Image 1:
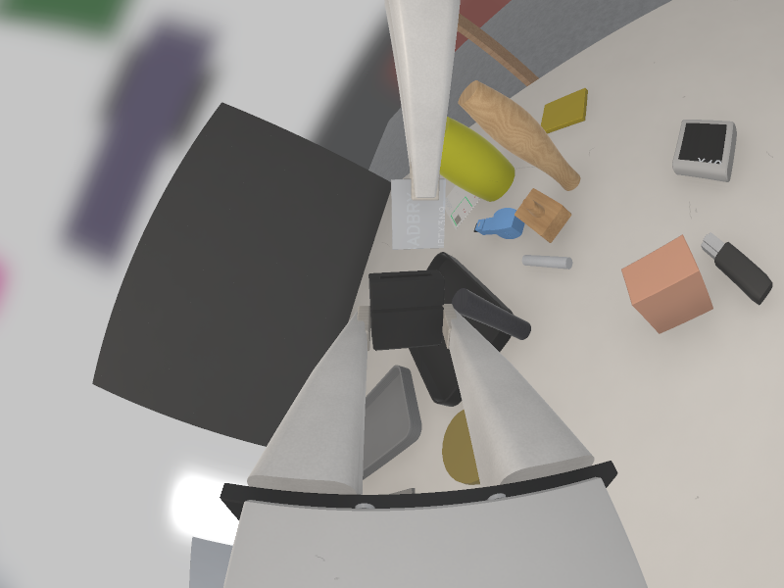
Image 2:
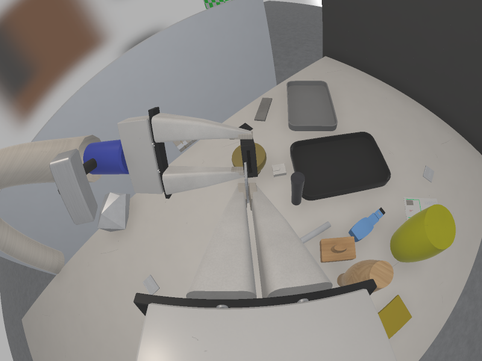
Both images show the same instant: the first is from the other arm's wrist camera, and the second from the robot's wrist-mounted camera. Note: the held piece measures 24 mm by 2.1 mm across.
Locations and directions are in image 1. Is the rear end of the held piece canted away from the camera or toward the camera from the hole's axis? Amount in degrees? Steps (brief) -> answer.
If it were straight, the held piece would be seen about 75° from end-on
It's seen about 73° from end-on
Its rear end leans 75 - 73 = 2° toward the camera, so its leading end points away from the camera
So: 2° toward
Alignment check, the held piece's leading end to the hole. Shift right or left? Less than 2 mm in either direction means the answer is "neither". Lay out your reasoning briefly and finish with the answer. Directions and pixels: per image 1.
Leading end at [418, 248], hole at [406, 275]
Gap along the axis ≈ 15.0 mm
Pushed straight in, it lands at [417, 278]
Its miss has a component of 11.7 px right
Scale that way ≈ 2.07 px/mm
Offset = 11.7 / 2.07 = 5.7 mm
So: Left
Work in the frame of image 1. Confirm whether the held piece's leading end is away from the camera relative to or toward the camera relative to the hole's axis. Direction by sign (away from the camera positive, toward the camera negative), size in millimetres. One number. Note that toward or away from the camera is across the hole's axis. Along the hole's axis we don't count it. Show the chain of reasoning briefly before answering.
Image 1: leading end at [418, 248], hole at [406, 275]
Image 2: leading end at [246, 173], hole at [249, 162]
Let g be the gap along the axis, d the offset away from image 1's camera, and s the offset to the right in image 1
s ≈ 5.7 mm
In image 1 it looks 12.8 mm out along the axis: 0.94 g + 0.34 d - 0.01 s = 12.8
In image 2 it looks -5.0 mm across the axis (right is positive): 0.97 d - 0.23 s = -5.0
Solving: g = 15.1 mm, d = -3.8 mm
So: -3.8
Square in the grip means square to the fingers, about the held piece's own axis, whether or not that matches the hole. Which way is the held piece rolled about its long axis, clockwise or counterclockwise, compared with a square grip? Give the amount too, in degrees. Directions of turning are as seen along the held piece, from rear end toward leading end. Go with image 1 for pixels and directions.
5° counterclockwise
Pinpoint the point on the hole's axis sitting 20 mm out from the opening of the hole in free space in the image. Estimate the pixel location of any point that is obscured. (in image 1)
[405, 235]
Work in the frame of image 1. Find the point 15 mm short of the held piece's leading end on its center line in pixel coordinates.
[418, 216]
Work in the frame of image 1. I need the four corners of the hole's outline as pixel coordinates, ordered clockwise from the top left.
[379, 276], [430, 273], [432, 275], [380, 278]
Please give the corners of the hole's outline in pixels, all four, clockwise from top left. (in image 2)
[246, 150], [250, 150], [252, 173], [249, 173]
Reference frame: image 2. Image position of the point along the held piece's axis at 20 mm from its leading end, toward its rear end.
[246, 184]
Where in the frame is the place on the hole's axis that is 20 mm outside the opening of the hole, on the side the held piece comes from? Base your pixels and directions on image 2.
[251, 170]
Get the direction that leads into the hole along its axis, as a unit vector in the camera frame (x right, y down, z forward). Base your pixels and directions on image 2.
[-0.03, -0.48, 0.87]
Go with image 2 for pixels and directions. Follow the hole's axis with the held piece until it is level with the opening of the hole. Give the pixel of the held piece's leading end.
[245, 167]
